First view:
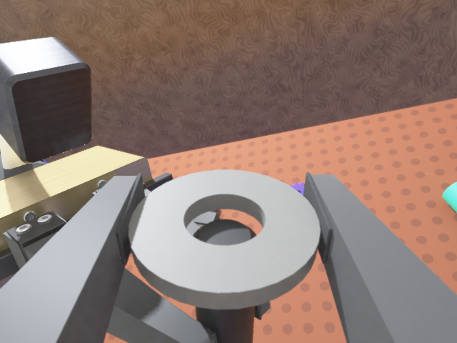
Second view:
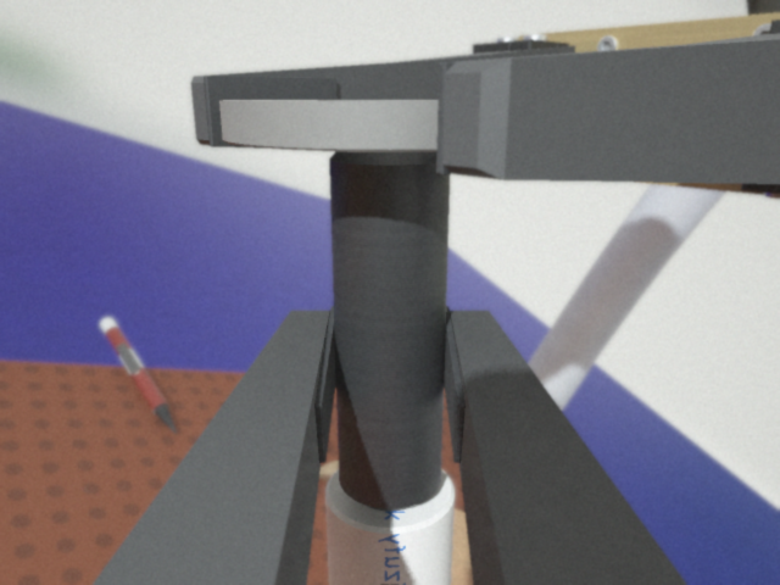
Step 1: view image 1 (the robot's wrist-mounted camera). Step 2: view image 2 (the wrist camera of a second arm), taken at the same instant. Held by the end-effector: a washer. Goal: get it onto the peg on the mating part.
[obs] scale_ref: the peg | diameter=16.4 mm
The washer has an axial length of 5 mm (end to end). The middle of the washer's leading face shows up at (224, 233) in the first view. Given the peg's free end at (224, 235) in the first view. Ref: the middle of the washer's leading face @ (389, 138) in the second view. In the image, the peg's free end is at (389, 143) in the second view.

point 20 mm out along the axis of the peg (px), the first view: (224, 162)
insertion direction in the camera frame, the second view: [0.00, 0.95, 0.31]
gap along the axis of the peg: 1 mm
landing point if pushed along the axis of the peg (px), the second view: (389, 143)
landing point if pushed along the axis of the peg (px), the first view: (224, 235)
